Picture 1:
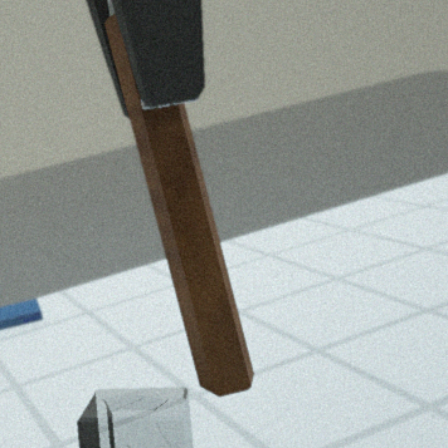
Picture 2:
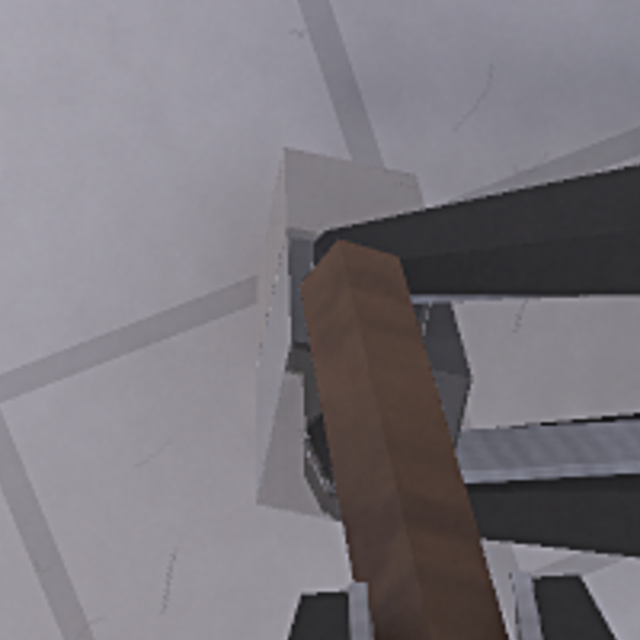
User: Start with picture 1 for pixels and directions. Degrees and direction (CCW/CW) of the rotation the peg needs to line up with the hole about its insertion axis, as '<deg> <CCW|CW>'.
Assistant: 10.4 CW
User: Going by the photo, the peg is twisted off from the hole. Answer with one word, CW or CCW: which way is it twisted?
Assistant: CCW
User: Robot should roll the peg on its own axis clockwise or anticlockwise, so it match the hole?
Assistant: clockwise
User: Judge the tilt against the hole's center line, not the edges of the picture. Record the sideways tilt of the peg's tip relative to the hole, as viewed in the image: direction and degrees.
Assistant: Right, 9.2°
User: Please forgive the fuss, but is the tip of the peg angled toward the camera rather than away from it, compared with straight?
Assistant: No
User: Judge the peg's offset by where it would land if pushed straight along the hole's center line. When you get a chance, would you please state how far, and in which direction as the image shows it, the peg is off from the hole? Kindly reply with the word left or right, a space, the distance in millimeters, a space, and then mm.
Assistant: right 12.3 mm
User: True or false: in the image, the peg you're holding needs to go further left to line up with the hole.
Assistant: True
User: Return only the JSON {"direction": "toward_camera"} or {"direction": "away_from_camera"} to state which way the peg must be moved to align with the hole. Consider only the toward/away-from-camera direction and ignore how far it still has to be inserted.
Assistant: {"direction": "toward_camera"}
